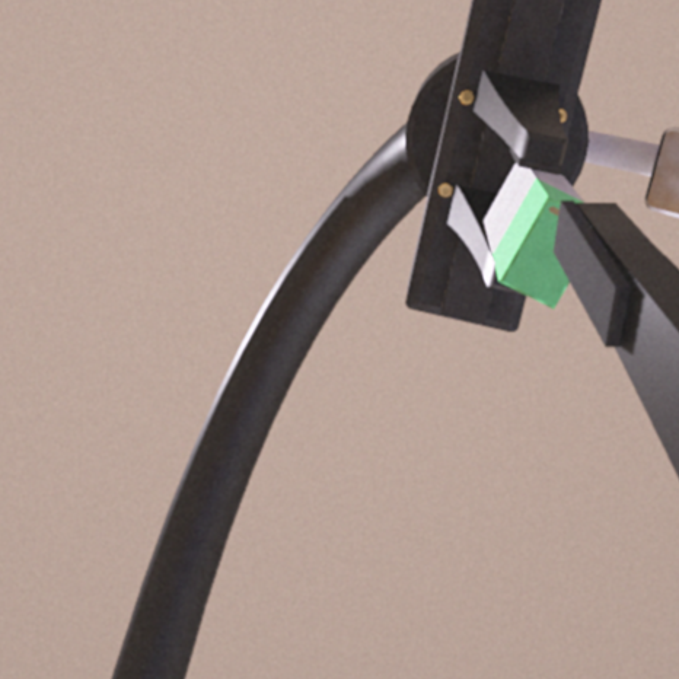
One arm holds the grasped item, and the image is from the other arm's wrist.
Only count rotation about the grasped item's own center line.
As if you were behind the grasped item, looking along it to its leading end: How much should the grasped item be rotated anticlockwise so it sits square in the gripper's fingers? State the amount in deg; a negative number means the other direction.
-15
